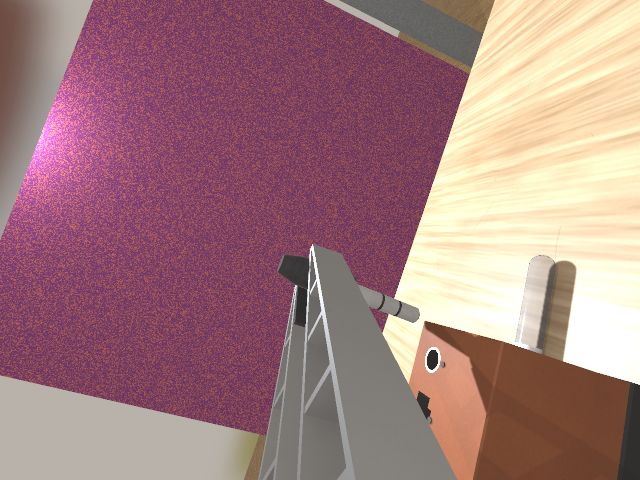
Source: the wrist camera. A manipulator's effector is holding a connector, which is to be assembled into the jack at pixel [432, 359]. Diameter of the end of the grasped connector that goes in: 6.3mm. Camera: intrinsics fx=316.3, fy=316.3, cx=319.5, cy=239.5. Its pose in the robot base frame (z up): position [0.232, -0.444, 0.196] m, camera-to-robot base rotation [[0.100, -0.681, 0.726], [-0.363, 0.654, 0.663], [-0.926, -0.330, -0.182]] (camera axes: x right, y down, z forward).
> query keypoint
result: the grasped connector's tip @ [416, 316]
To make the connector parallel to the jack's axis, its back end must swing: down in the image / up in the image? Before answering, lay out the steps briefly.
Tip at [416, 316]
50 mm back along its center line: [301, 271]
If it were straight, that would be at [298, 277]
The difference has a component of 6.4 px up in the image
At about 2.72 px/mm, that's 6.4 / 2.72 = 2.4 mm
Its back end leans asin(2.4 / 50) = 3° that way, so its tip points down in the image
Final answer: down
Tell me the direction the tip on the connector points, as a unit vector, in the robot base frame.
[-0.02, 0.05, -1.00]
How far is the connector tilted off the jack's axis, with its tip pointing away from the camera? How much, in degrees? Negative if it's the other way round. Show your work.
If it were straight, the connector would be seen about 60° from end-on
It's seen about 58° from end-on
Its back end leans 60 - 58 = 2° toward the camera, so its tip points away from the camera
Final answer: 2
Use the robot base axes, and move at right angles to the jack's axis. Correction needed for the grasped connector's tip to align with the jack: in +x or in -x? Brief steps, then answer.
Move down in the image ≈ 13.6 mm, along [-0.80, 0.60, 0.00]
Move away from the camera ≈ -11.3 mm, along [0.60, 0.80, 0.00]
x: 13.6 × -0.8 + -11.3 × 0.6 = -17.7 mm
Final answer: -x
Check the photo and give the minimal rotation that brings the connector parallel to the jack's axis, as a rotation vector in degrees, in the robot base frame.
[-3, -1, 0]
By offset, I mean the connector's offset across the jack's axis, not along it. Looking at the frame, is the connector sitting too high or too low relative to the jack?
Too high
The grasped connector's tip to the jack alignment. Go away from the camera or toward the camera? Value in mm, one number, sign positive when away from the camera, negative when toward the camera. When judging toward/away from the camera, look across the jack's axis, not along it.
-11.3
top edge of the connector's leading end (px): [418, 310]
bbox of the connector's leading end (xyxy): [413, 310, 419, 321]
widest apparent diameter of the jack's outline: 21 px
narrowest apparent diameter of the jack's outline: 12 px
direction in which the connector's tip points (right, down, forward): [0.91, 0.38, 0.20]
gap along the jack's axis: 3.5 mm
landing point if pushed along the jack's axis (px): [424, 318]
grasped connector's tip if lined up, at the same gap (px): [424, 357]
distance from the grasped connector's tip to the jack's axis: 17.7 mm
